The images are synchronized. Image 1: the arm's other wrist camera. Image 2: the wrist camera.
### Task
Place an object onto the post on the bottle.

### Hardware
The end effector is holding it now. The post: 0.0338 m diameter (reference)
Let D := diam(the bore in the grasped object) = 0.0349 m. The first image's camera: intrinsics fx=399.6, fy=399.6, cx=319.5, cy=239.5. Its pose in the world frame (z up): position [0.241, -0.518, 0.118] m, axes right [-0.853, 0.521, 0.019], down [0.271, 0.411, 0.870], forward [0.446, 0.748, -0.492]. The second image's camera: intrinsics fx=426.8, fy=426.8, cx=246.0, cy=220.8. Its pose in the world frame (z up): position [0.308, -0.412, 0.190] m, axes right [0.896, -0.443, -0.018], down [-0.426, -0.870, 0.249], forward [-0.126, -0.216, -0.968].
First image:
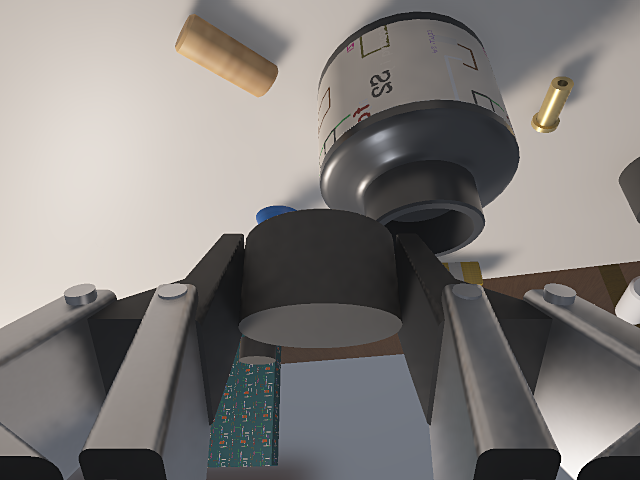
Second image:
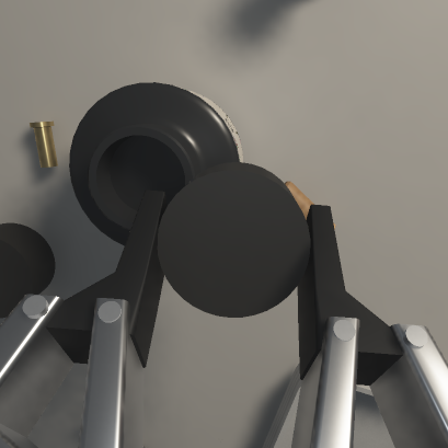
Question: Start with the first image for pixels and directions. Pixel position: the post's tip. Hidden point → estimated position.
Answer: (424, 235)
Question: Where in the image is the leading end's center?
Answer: (319, 246)
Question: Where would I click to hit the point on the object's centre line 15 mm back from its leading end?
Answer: (320, 302)
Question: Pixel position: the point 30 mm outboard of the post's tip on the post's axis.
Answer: (442, 336)
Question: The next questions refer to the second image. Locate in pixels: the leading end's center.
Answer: (236, 226)
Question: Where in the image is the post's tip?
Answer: (140, 180)
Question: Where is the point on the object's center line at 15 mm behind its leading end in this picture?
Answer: (234, 239)
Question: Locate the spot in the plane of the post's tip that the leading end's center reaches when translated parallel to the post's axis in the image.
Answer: (237, 219)
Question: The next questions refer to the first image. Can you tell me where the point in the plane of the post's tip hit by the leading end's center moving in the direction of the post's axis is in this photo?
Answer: (318, 219)
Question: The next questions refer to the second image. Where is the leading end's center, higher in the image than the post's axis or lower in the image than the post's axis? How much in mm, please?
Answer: 12 mm lower
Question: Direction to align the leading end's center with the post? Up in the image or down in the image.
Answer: up
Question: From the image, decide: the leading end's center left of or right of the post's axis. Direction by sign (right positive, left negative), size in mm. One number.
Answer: 30
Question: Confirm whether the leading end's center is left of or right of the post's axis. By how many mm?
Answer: 30 mm right
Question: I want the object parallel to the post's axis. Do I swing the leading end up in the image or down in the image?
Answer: up
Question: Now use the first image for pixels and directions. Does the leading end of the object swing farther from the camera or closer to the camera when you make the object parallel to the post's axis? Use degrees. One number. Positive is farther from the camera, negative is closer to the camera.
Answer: 2
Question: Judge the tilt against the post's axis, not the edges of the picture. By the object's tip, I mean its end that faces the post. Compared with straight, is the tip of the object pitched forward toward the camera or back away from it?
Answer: The tip is pitched forward toward the camera.
